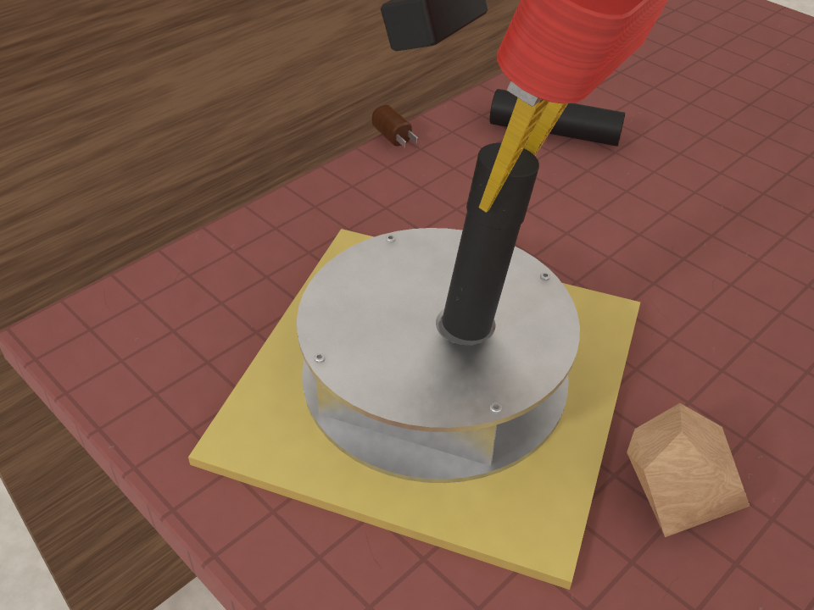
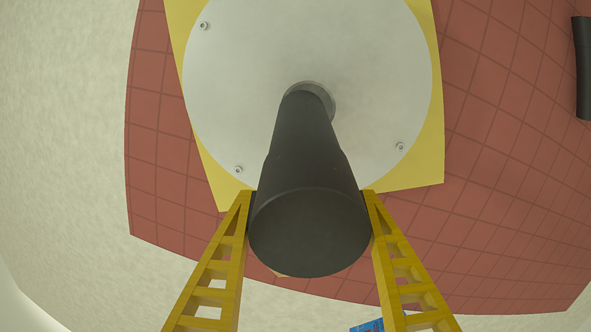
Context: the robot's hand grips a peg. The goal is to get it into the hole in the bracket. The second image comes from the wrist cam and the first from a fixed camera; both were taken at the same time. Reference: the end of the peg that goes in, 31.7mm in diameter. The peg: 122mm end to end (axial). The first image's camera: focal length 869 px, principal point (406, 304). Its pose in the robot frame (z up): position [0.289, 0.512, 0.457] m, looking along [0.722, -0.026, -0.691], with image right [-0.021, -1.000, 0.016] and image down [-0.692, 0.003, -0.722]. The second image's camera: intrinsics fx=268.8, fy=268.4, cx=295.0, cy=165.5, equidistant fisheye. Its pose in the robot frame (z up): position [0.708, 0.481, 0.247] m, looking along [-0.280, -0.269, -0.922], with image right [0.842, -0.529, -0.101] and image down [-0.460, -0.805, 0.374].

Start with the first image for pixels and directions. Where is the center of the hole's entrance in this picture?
(465, 323)
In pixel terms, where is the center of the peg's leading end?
(466, 323)
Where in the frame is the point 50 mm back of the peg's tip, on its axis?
(482, 262)
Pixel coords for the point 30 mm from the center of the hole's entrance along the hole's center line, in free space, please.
(468, 289)
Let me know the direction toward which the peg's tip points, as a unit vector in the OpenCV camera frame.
[-0.14, 0.74, 0.66]
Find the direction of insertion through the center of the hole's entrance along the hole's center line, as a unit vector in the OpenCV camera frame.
[-0.02, 0.72, 0.69]
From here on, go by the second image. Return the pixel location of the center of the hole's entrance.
(308, 108)
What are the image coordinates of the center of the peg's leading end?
(301, 112)
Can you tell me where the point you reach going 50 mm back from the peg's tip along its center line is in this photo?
(303, 139)
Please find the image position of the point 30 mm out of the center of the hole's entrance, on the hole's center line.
(305, 116)
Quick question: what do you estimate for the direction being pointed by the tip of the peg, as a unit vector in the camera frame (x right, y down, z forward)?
[0.00, -0.46, 0.89]
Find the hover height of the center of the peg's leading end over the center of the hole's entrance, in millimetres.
5 mm
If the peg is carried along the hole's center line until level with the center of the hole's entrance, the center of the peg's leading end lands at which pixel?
(302, 111)
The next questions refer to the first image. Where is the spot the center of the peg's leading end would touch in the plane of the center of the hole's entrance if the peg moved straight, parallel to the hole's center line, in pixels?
(466, 328)
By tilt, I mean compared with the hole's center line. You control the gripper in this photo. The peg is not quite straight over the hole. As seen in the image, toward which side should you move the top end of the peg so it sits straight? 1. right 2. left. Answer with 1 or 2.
2
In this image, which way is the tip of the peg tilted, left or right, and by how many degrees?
Left, 7 degrees
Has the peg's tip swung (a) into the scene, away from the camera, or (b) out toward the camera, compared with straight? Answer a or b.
b
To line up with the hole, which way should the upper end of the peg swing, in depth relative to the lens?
Toward the lens
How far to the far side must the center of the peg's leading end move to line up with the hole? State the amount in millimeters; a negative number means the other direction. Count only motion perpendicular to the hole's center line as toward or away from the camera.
5
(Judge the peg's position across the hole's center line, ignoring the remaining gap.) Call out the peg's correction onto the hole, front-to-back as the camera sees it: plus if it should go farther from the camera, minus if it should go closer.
+5 mm
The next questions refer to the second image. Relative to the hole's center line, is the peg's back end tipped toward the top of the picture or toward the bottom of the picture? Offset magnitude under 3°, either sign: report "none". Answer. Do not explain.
down
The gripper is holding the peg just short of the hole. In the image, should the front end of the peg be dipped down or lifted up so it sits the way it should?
down
